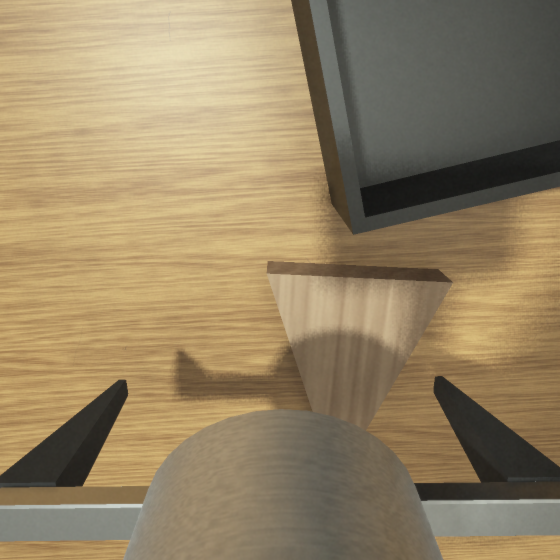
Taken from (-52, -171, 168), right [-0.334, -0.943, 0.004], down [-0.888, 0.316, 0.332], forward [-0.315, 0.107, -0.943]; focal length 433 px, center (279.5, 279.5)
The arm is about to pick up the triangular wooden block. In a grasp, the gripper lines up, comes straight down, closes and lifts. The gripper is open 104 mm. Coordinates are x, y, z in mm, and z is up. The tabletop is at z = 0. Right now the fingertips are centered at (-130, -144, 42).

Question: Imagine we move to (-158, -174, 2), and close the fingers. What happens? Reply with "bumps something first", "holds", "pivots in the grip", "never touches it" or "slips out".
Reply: holds

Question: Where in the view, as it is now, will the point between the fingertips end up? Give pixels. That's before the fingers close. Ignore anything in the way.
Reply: (365, 366)

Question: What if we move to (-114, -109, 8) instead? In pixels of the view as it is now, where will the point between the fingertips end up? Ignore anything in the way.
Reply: (187, 331)

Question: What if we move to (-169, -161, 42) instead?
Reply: (359, 460)
